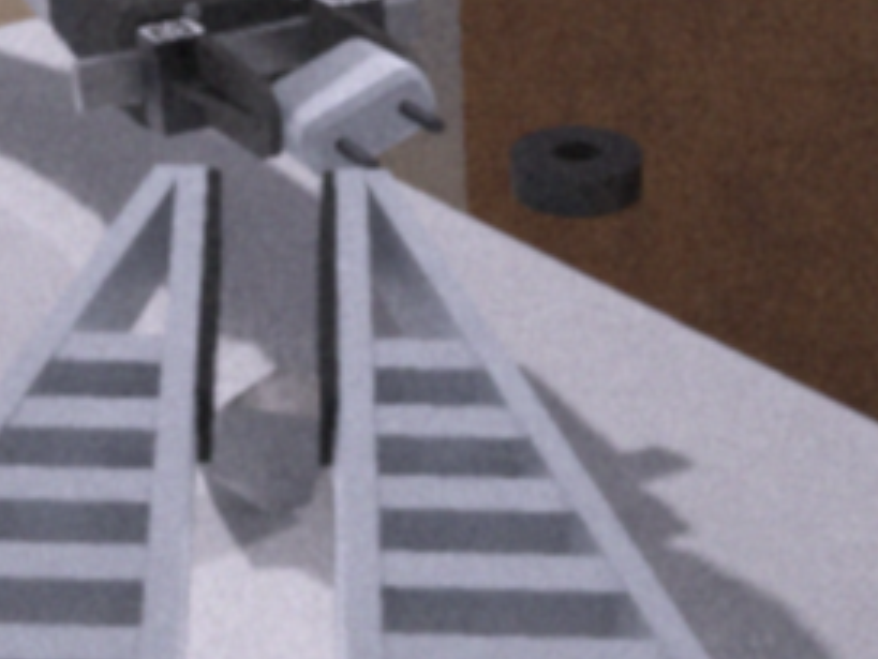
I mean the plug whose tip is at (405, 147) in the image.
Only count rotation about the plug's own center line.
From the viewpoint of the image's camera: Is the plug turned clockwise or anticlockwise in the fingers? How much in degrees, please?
18° anticlockwise
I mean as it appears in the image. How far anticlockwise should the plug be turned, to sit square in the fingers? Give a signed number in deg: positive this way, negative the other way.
-18
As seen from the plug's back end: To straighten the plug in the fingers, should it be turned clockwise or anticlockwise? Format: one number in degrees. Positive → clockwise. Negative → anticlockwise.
-18
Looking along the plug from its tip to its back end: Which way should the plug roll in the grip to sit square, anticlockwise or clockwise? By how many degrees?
18° clockwise
